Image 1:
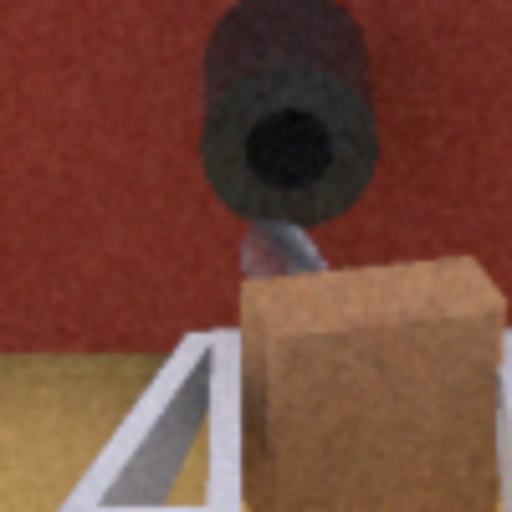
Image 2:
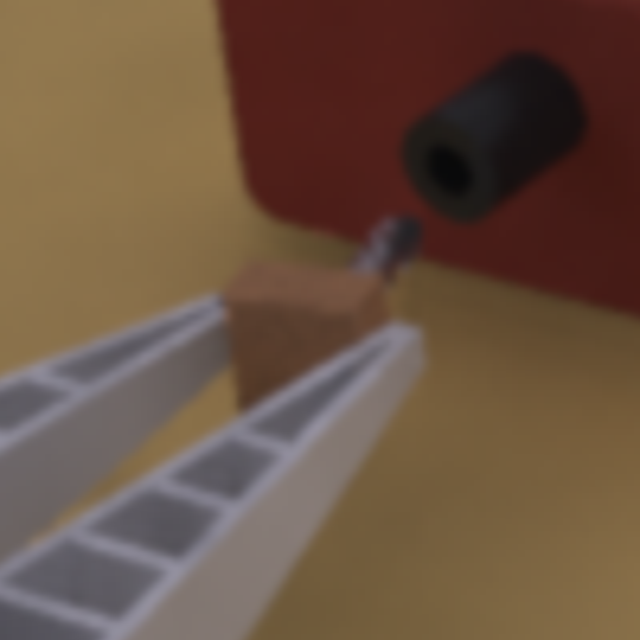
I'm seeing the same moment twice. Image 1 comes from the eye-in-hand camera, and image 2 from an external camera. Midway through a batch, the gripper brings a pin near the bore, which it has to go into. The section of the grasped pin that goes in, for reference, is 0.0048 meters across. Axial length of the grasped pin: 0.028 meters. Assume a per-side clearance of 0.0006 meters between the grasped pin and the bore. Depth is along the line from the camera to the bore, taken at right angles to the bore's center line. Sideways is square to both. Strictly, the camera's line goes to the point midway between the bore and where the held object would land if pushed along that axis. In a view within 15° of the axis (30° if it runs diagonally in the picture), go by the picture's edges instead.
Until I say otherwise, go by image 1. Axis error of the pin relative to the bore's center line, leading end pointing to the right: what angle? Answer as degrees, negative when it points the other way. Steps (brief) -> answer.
Leading end at (265, 239)
20 mm back along its center line: (348, 366)
If it were straight, that would be at (268, 375)
The difference has a component of 80.8 px to the right
At about 16.24 px/mm, that's 80.8 / 16.24 = 5.0 mm
Its tail end leans asin(5.0 / 20) = 14° that way, so its leading end points to the left
Answer: -14
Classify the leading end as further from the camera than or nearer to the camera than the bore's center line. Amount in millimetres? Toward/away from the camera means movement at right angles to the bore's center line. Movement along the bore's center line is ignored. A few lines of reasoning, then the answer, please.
Image 1: leading end at (265, 239), bore at (289, 149)
Image 2: leading end at (410, 227), bore at (448, 170)
Let g be the gap along the axis, d the offset away from image 1's camera, and s the offset to the right in image 1
s ≈ -1.8 mm
In image 1 it looks 5.9 mm out along the axis: 0.39 g + 0.92 d + 0.01 s = 5.9
In image 2 it looks 6.5 mm out along the axis: 0.74 g + 0.41 d - 0.53 s = 6.5
Solving: g = 5.1 mm, d = 4.3 mm
Answer: 4.3 mm further
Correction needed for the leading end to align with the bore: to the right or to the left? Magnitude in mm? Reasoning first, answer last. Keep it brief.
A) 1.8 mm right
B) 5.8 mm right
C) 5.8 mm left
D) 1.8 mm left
Leading end at (265, 239), bore at (289, 149)
Gap along the axis ≈ 5.2 mm
Pushed straight in, it lands at (265, 207)
Its miss has a component of 25.8 px to the left
Scale that way ≈ 14.61 px/mm
Offset = 25.8 / 14.61 = 1.8 mm
Answer: A
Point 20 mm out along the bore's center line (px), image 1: (294, 275)
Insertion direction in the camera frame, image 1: [0.00, -0.46, 0.89]
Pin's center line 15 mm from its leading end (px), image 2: (350, 299)
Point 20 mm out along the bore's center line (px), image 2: (327, 260)
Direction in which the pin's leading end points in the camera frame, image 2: [0.31, -0.45, 0.84]
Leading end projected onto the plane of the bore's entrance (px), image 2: (441, 204)
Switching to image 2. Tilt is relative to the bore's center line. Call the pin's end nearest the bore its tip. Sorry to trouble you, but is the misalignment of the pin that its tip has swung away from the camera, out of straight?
Yes
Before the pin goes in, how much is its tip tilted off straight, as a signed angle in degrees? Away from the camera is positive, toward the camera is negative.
+12°
